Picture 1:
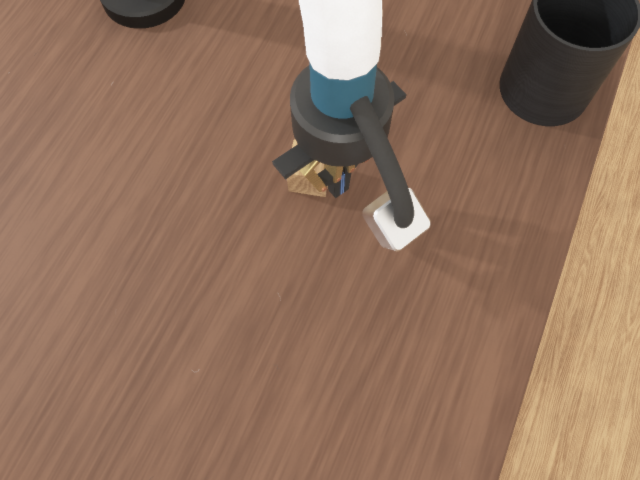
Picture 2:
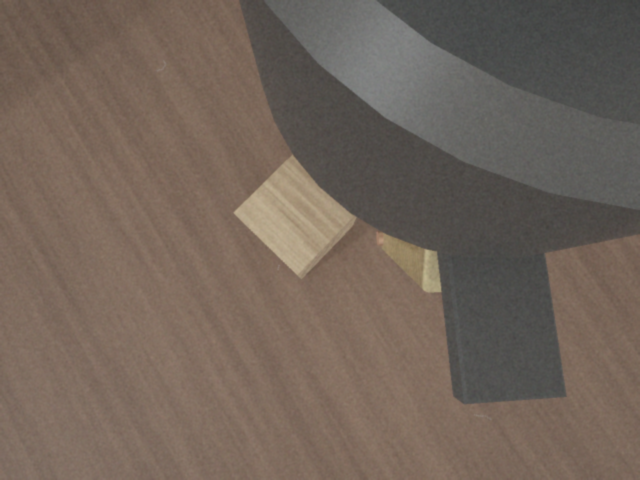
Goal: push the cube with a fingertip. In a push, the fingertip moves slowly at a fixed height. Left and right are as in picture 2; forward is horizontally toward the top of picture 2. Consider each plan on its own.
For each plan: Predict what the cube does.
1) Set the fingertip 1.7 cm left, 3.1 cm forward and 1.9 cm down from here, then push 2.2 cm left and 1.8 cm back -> It slides, and turns counterclockwise by about 30° (seen from above).
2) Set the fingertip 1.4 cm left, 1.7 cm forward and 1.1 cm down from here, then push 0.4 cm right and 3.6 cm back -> It slides, and turns clockwise by about 25° (seen from above).
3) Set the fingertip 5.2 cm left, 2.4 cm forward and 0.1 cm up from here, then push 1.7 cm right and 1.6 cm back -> It slides, and turns clockwise by about 20° (seen from above).
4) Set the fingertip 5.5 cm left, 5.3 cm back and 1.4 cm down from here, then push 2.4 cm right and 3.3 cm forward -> It slides, and turns counterclockwise by about 25° (seen from above).
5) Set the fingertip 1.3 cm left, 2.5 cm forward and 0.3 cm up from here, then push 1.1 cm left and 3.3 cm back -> It slides, and turns clockwise by about 40° (seen from above).
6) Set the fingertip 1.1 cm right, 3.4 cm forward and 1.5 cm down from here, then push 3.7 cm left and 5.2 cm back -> It slides, and turns clockwise by about 45° (seen from above).
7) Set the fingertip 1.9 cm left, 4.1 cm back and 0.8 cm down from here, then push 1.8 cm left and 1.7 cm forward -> It slides, and turns clockwise by about 30° (seen from above).
